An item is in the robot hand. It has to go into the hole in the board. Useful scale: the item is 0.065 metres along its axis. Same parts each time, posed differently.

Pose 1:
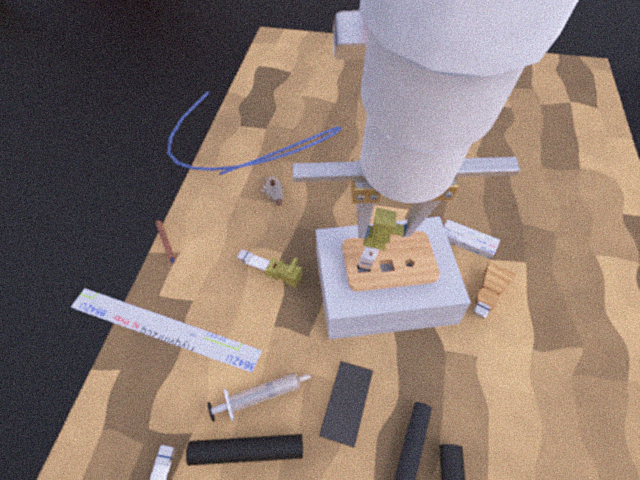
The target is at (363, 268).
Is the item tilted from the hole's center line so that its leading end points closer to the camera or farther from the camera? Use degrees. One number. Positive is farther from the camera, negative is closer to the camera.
-2.5
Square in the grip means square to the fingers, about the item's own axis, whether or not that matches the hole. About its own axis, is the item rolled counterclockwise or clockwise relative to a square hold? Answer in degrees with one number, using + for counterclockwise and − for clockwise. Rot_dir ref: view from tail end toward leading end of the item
-10.5
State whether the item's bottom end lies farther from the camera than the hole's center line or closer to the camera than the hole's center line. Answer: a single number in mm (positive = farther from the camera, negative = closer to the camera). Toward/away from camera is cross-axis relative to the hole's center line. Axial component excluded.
-1.5
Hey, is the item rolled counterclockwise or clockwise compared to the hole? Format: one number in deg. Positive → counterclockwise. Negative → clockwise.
-15.0
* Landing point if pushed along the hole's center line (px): (364, 269)

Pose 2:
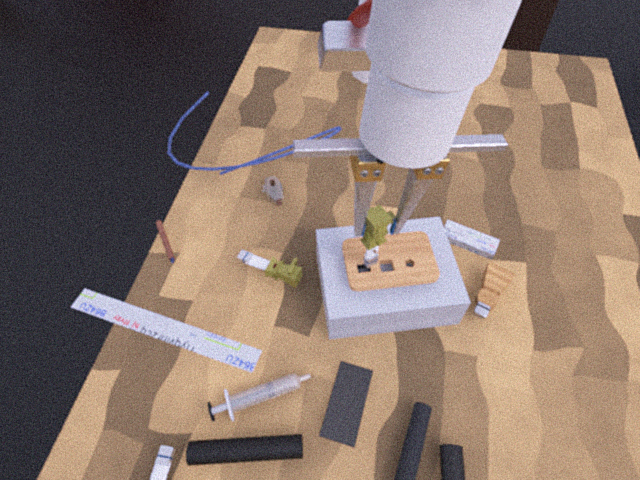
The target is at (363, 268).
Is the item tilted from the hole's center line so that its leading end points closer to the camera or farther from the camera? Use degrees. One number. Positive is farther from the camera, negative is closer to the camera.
0.0
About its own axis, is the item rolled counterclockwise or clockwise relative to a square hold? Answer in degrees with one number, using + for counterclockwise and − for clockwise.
22.9
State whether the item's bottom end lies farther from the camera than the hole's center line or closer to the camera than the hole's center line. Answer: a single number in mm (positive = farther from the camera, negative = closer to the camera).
1.5
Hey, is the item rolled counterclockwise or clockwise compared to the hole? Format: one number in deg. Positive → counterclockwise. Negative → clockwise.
22.9
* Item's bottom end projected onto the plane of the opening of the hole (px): (369, 267)

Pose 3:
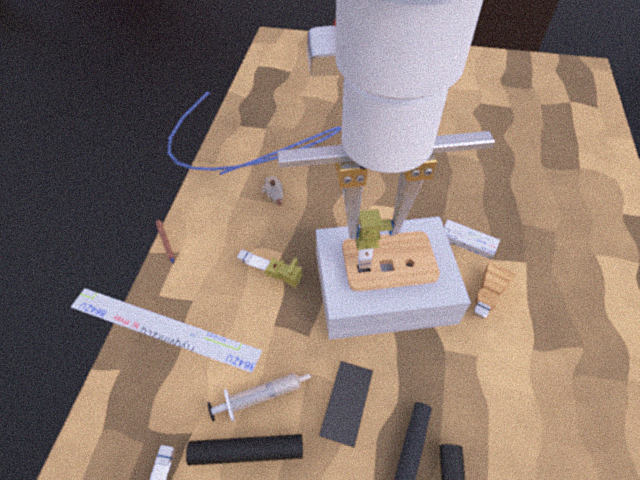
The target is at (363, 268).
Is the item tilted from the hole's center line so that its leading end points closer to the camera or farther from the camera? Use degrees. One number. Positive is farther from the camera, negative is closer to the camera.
0.0
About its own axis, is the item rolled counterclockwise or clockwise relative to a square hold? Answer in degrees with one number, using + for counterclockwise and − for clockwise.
0.0
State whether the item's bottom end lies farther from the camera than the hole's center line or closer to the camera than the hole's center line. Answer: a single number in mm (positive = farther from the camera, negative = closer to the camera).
0.0
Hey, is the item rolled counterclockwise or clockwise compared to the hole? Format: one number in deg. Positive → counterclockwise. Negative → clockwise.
0.0
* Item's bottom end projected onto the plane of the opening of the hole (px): (363, 268)

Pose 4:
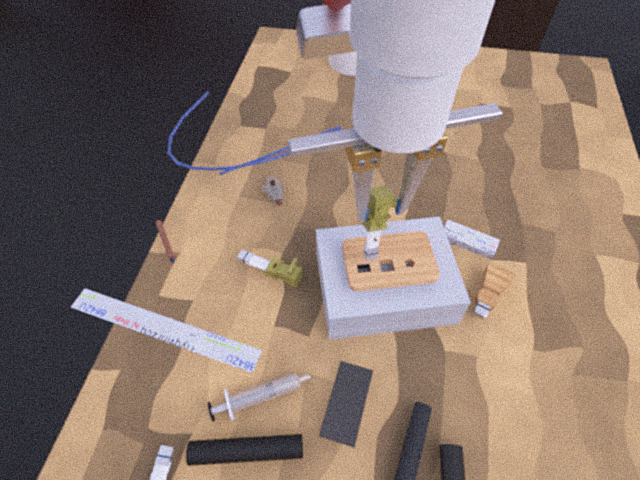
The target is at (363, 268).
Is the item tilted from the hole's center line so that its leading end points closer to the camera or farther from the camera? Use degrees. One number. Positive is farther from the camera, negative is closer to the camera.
-16.9
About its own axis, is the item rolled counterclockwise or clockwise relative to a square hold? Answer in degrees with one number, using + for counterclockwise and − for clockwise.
8.6
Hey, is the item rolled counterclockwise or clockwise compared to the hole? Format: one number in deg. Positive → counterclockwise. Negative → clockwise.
14.1
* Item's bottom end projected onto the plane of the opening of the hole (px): (368, 268)

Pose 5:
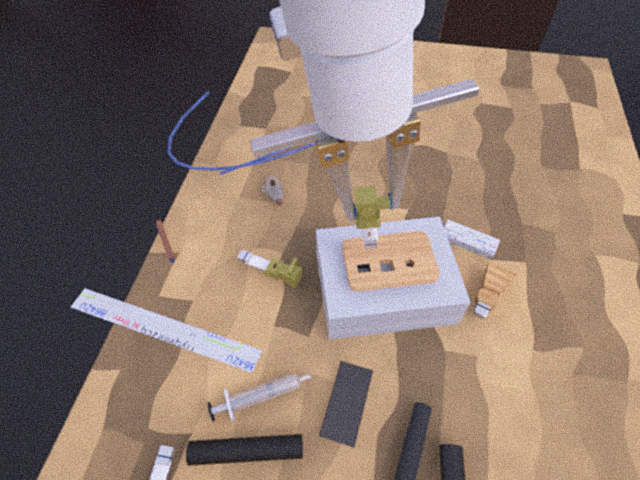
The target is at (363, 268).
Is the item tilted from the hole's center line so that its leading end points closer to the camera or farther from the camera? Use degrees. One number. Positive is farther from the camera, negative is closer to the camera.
2.2
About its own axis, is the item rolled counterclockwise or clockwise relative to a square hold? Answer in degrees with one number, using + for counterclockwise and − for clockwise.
-13.8
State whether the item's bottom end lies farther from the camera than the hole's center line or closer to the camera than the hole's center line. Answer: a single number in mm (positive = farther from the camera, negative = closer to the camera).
3.7
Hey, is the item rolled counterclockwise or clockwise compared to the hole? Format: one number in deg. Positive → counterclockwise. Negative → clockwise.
-8.3
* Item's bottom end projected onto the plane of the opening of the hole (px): (368, 265)

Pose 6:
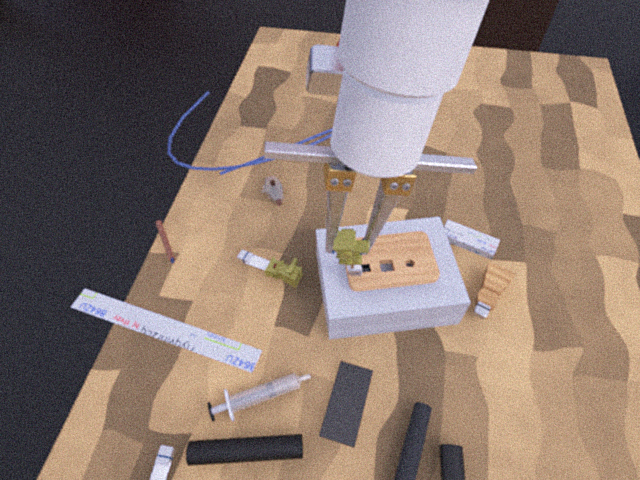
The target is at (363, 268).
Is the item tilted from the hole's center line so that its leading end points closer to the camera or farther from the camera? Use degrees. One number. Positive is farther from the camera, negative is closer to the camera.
10.9
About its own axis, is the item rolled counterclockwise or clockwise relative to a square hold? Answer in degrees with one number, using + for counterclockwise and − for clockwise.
-8.0
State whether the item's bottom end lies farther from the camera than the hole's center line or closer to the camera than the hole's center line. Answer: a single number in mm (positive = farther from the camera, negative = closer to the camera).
-6.9
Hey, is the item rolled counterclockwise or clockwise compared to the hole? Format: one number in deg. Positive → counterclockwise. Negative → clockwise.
-15.2
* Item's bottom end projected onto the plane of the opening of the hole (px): (356, 274)

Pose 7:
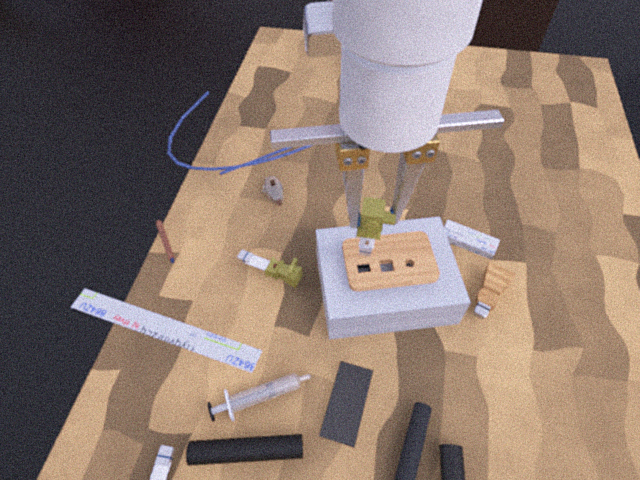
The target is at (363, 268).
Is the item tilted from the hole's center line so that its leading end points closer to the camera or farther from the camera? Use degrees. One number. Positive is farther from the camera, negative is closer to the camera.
4.8
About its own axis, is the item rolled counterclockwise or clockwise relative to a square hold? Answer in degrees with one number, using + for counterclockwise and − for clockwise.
-16.1
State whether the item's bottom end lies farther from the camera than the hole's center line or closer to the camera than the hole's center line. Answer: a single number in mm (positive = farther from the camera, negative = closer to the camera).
-1.5
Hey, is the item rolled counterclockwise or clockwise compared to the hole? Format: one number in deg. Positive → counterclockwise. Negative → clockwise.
-16.1
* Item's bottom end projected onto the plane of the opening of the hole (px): (362, 269)

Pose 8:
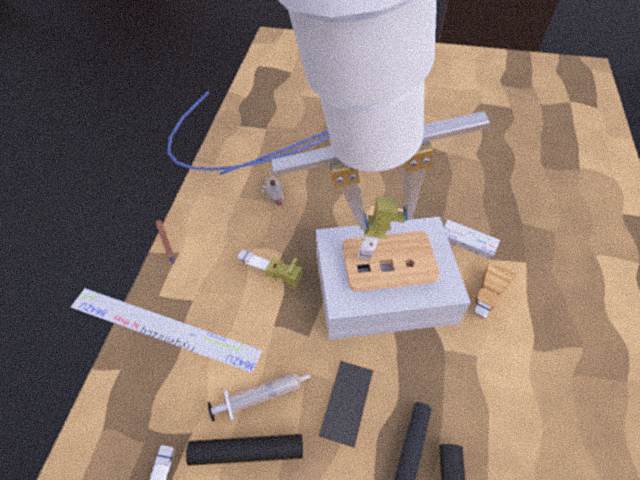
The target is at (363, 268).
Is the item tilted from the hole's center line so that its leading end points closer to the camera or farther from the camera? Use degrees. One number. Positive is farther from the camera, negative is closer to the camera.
-7.8
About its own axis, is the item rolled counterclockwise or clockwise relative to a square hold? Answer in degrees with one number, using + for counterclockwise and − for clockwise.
-7.4
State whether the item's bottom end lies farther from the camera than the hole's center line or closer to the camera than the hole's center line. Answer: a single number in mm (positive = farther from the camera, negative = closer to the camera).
4.7
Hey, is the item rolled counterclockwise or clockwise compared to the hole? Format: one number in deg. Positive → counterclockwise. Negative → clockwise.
-9.0
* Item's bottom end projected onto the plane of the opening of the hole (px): (362, 263)
